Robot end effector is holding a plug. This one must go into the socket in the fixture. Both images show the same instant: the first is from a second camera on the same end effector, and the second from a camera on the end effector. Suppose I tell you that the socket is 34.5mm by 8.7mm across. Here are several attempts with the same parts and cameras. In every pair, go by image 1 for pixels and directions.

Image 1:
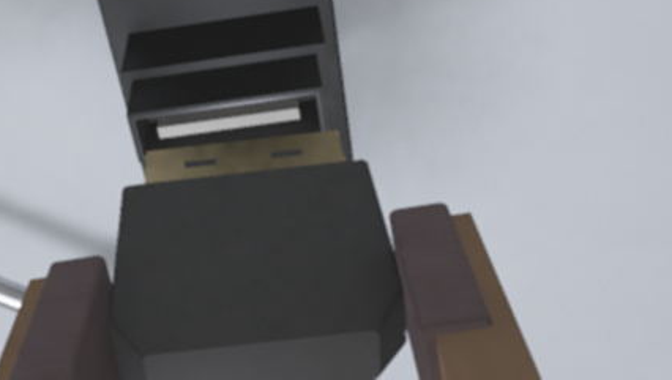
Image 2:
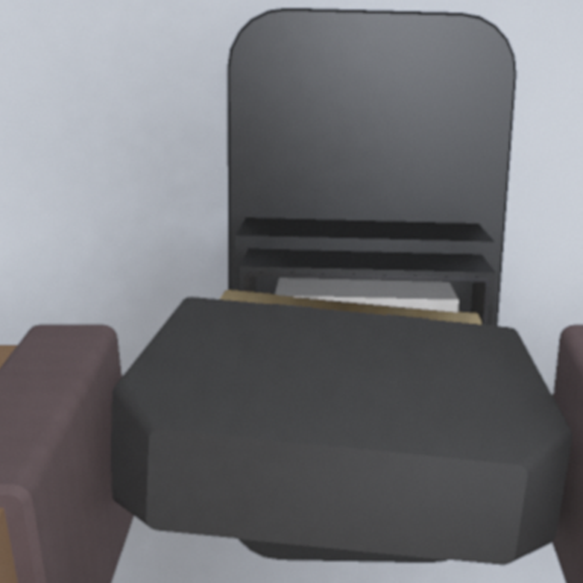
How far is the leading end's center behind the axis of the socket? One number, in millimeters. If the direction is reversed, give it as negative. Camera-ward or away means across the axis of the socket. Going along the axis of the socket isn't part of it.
-0.5
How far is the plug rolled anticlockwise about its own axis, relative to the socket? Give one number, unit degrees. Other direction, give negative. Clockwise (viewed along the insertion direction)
-4
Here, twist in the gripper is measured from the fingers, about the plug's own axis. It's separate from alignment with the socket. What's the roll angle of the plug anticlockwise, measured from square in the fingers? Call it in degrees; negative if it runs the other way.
-5
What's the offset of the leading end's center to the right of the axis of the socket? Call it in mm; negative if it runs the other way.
2.8
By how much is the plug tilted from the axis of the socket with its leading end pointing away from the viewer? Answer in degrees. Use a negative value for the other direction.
0
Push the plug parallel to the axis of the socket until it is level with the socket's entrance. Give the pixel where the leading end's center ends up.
(243, 123)

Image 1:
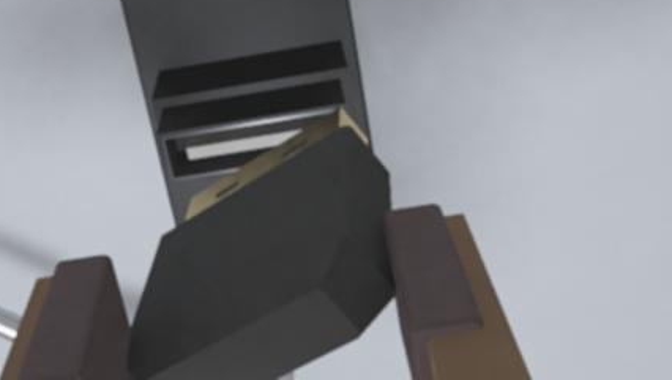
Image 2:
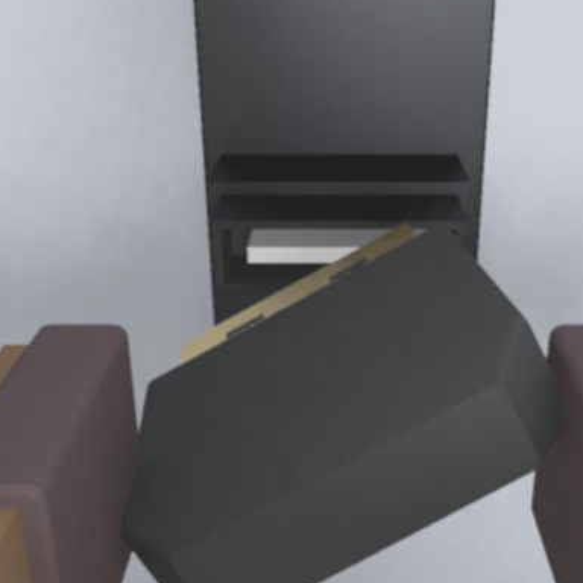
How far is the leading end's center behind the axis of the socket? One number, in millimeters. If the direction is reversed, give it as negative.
-2.3
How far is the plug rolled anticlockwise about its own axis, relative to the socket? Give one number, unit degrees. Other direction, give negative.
28
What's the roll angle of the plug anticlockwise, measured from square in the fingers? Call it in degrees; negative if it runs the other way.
28
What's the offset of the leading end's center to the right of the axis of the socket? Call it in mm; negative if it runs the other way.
3.9
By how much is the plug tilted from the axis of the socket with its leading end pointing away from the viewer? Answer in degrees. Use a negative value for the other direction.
-5
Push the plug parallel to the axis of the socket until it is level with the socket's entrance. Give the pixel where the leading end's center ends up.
(275, 134)

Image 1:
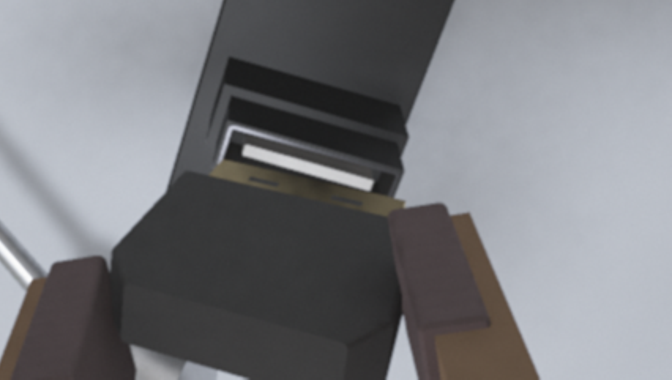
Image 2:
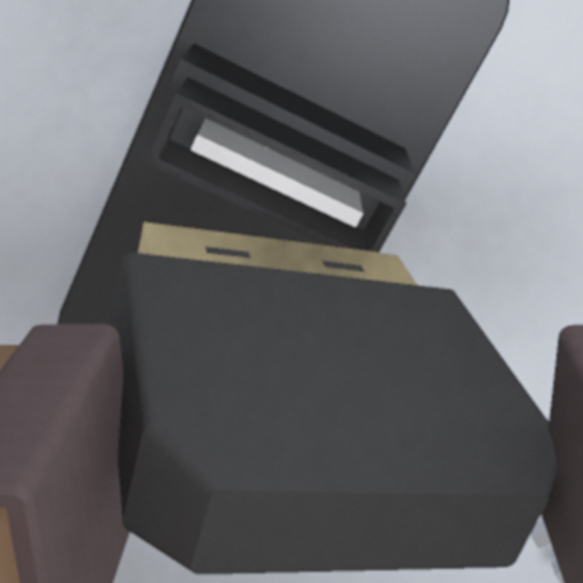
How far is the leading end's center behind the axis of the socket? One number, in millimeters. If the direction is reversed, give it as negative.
-4.9
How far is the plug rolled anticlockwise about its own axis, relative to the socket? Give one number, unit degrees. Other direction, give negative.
12
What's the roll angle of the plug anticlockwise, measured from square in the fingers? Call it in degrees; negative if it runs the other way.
-17
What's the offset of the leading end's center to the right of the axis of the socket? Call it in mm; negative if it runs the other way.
-0.1
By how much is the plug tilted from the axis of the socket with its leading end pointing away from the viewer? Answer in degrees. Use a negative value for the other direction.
6
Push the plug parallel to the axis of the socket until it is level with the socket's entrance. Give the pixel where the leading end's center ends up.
(306, 148)
